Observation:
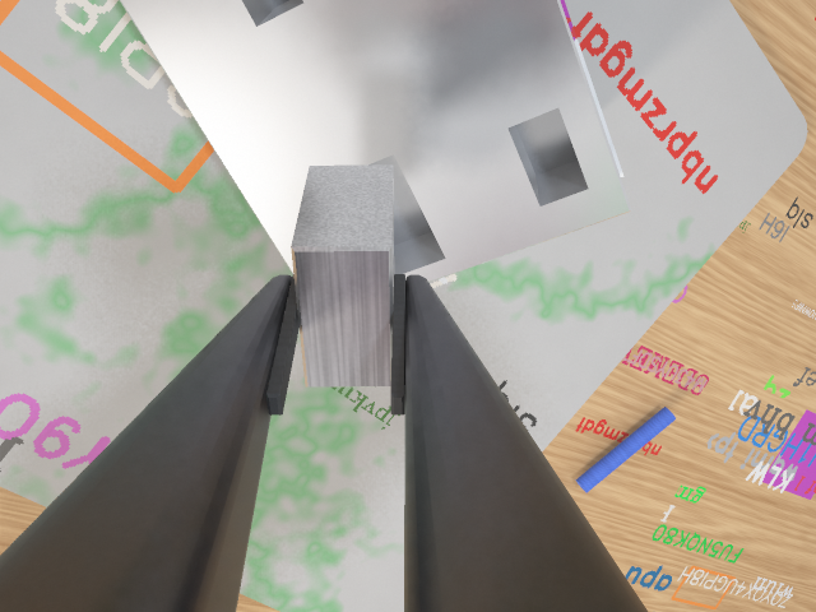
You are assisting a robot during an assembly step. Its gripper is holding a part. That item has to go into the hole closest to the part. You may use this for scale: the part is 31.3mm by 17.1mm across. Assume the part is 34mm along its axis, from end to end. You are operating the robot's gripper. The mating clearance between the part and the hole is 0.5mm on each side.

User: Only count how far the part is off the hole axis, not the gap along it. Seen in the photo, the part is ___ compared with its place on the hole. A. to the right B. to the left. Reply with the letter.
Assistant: B
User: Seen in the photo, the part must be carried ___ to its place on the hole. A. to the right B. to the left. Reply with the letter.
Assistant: A
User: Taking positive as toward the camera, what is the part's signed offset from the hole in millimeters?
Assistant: +12.4 mm
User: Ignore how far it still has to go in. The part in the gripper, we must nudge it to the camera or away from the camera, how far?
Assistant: Away from the camera, 12.4 mm.
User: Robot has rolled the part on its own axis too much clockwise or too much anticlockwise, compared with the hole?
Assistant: clockwise
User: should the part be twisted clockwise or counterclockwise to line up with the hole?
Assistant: counterclockwise
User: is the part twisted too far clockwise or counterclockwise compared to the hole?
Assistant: clockwise
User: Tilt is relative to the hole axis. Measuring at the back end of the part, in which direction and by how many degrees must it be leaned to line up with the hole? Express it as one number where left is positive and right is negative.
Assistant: +5°
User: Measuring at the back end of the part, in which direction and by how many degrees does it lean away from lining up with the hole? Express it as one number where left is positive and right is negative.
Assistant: -5°
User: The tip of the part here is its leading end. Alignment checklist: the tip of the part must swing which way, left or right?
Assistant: right
